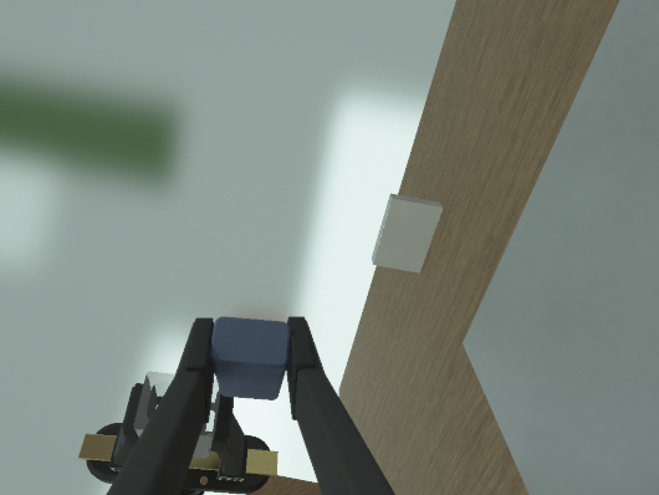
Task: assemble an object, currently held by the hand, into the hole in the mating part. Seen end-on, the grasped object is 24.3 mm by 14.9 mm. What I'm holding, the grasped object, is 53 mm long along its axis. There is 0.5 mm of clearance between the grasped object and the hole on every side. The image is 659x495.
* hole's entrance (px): [179, 402]
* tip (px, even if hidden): [250, 380]
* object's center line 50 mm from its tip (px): [250, 343]
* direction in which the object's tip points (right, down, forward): [-0.06, 0.52, 0.85]
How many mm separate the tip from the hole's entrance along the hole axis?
Hard to tell from nearly end-on: about 7 to 27 mm. A side view would help.
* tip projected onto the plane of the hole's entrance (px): [247, 389]
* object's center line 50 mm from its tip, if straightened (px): [269, 332]
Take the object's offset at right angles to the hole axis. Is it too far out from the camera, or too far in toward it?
Too far out from the camera, 10.1 mm.
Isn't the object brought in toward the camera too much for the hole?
No
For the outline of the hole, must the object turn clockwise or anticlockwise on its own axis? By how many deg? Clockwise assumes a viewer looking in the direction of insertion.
0°
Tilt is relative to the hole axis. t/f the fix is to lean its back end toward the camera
false
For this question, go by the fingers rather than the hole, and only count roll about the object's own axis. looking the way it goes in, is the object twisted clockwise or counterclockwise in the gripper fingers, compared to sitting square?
clockwise
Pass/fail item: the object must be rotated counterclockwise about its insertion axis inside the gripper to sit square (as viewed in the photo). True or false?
True
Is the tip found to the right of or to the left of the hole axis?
right
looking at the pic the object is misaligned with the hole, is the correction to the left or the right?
to the left
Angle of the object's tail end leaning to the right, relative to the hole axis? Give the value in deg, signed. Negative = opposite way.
-6
